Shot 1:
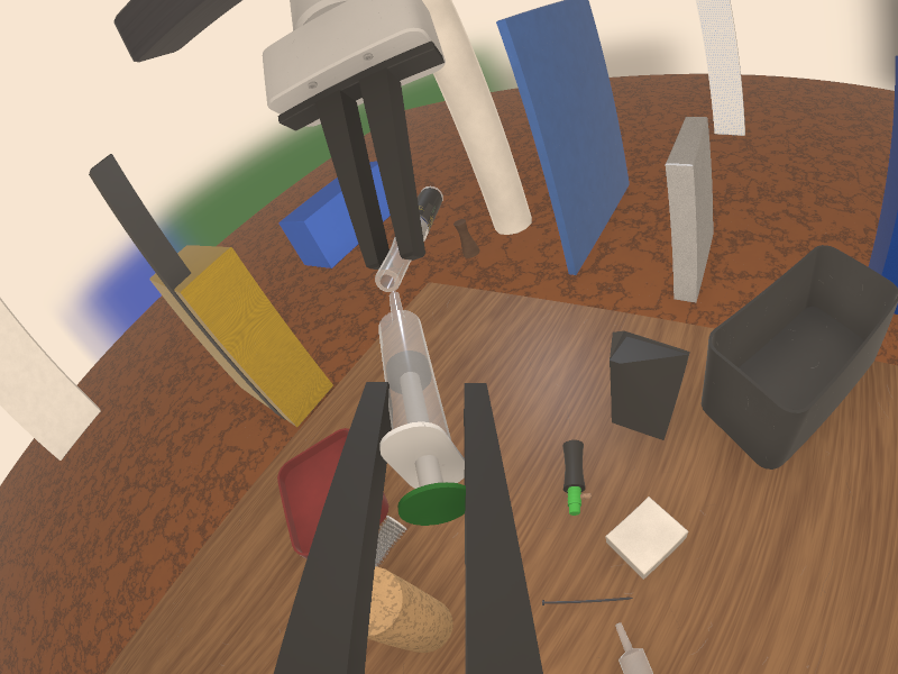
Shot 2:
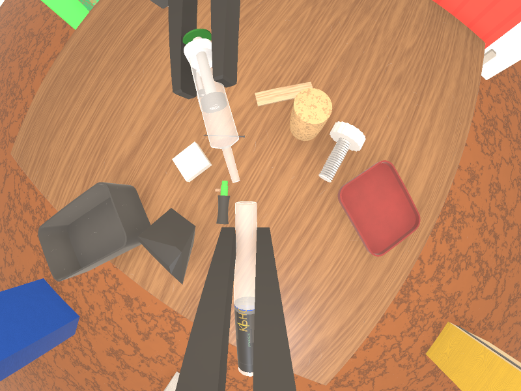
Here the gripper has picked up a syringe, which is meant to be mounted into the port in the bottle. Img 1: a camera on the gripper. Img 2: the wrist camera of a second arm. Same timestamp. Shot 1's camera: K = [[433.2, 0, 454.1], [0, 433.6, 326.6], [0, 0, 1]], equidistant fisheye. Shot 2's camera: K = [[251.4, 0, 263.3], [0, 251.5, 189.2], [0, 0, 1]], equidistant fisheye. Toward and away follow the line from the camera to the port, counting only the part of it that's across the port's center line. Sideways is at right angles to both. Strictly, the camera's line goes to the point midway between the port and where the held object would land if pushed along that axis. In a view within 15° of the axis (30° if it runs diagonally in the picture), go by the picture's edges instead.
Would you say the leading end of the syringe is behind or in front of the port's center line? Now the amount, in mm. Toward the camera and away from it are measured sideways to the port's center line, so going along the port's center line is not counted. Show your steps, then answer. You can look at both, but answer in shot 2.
Shot 2: leading end at [236, 181], port at [246, 202]
Shot 1: leading end at [394, 295], port at [387, 281]
Let g be the gap along the axis, d the offset away from shot 2's camera, and s the offset to the right in shot 2
s ≈ -5.2 mm
In shot 2 it looks 11.4 mm out along the axis: 0.99 g + 0.14 d = 11.4
In shot 1 it looks 5.4 mm across the axis (right is positive): 0.81 d - 0.58 s = 5.4
Solving: g = 11.1 mm, d = 2.9 mm
Final answer: behind, 2.9 mm

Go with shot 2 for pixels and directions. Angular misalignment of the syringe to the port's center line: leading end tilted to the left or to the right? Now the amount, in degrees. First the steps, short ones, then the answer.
Leading end at [236, 181]
50 mm back along its center line: [213, 101]
If it were straight, that would be at [236, 92]
The difference has a component of 24.1 px to the left
At about 1.74 px/mm, that's 24.1 / 1.74 = 13.9 mm
Its rear end leans asin(13.9 / 50) = 16° that way, so its leading end points to the right
Final answer: right, 16 degrees

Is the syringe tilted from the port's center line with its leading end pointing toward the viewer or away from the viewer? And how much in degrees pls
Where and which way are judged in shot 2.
toward, 10 degrees
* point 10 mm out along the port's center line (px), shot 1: [381, 292]
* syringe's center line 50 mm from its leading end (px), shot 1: [409, 375]
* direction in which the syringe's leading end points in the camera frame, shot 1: [-0.21, -0.59, 0.78]
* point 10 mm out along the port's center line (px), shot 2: [245, 184]
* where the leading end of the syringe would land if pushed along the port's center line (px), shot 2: [236, 201]
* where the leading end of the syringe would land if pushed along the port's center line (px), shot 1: [400, 282]
